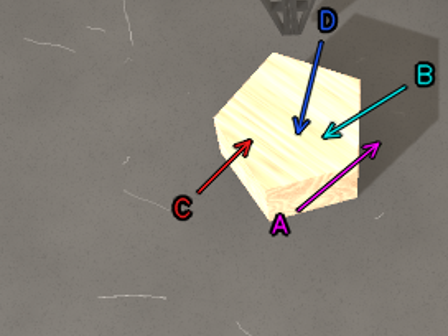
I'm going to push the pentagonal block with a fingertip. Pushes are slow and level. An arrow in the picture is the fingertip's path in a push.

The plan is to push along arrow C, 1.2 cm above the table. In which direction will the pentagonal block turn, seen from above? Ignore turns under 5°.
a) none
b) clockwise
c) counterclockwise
b
